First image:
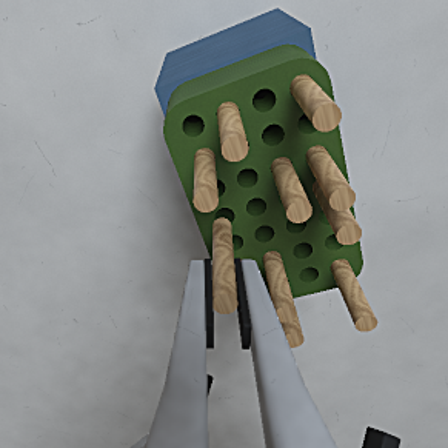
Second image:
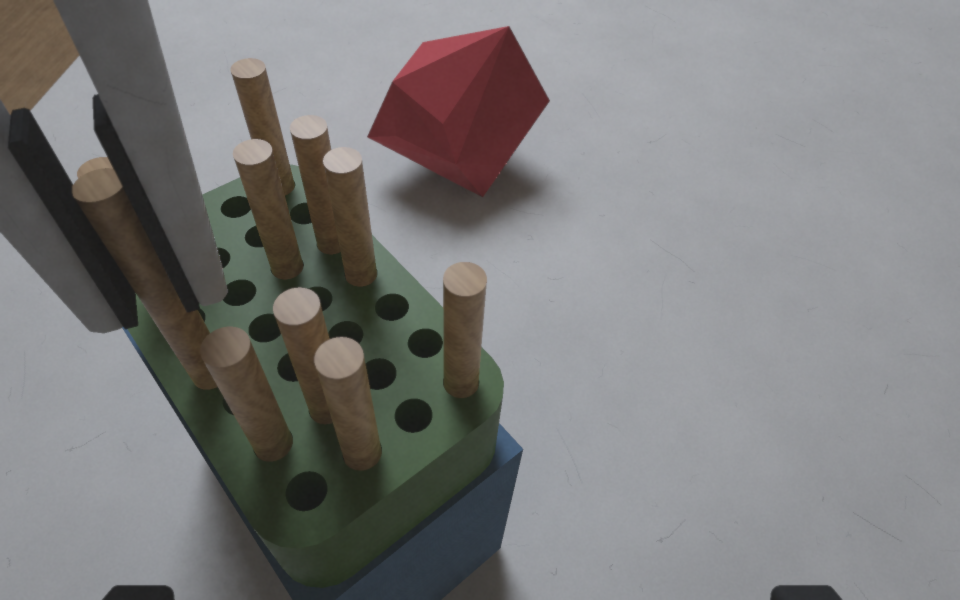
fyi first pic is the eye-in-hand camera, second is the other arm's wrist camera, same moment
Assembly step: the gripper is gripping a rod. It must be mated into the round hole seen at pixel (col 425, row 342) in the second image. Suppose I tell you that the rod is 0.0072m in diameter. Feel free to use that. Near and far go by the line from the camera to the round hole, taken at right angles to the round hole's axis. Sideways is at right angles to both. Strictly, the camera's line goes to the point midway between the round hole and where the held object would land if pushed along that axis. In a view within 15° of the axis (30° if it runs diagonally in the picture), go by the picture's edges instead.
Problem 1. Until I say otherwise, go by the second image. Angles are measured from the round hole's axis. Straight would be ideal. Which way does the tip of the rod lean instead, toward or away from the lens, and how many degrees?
Toward the lens, 3°
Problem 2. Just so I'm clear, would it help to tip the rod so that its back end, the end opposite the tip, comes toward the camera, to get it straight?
Yes
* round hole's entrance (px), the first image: [334, 242]
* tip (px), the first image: [221, 226]
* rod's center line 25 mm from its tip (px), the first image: [223, 259]
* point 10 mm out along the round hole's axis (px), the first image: [341, 256]
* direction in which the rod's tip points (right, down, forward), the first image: [0.09, -0.51, 0.85]
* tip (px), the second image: [211, 374]
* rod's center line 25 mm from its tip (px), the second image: [165, 296]
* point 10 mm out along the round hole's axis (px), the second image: [424, 315]
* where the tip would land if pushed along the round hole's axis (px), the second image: [211, 375]
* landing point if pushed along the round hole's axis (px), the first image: [221, 225]
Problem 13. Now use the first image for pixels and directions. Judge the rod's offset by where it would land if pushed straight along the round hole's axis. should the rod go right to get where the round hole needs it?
yes
